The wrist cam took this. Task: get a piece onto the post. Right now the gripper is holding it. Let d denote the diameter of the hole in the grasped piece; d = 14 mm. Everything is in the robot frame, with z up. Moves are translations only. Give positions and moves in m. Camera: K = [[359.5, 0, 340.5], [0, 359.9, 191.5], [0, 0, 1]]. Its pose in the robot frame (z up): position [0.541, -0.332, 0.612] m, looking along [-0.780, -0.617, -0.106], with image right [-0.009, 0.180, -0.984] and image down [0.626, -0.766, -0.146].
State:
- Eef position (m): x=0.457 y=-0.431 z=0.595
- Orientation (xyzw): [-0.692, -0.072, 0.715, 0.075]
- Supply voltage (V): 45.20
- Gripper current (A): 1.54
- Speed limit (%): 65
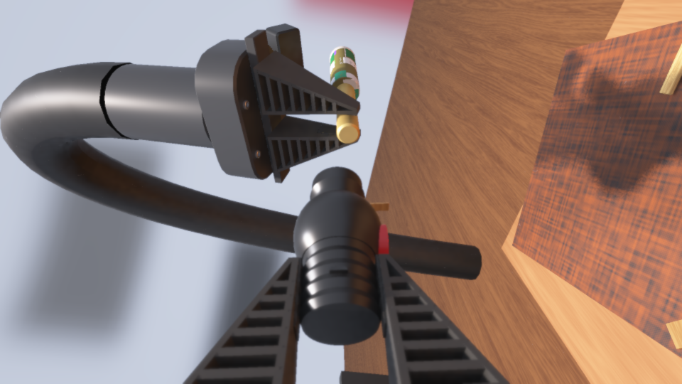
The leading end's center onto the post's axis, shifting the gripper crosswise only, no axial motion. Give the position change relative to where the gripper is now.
x=0.000 y=-0.001 z=-0.008
